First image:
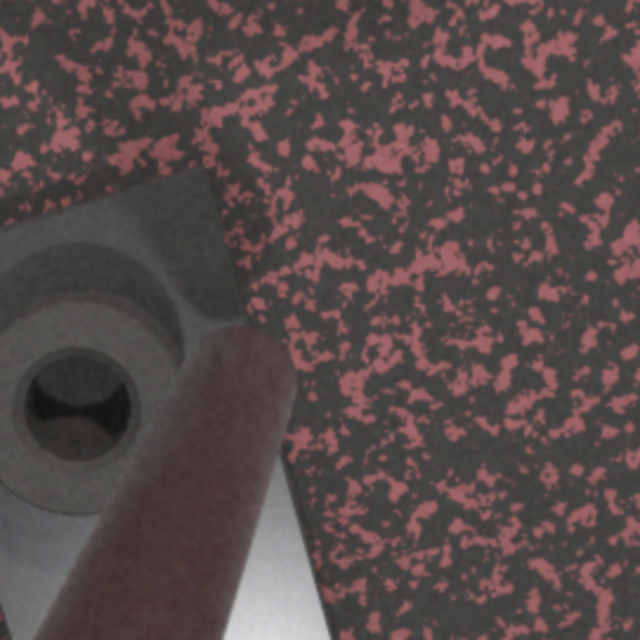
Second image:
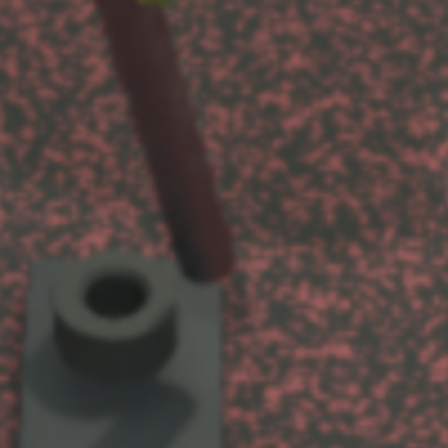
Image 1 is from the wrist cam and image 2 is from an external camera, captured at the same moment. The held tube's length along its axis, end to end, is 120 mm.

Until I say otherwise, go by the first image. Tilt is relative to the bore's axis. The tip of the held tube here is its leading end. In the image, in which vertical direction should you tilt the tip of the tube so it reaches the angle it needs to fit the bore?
Down
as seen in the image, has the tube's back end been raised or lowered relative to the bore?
it's been lowered.
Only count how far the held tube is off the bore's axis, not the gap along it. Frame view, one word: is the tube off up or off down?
up
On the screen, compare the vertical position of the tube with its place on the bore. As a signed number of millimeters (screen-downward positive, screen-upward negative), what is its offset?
-6 mm
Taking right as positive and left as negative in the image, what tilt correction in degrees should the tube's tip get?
-8°
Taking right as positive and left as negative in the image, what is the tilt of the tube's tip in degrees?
8°
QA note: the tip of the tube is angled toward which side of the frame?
Right
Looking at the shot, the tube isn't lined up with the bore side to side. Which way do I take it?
Left
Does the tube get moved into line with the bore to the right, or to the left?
left
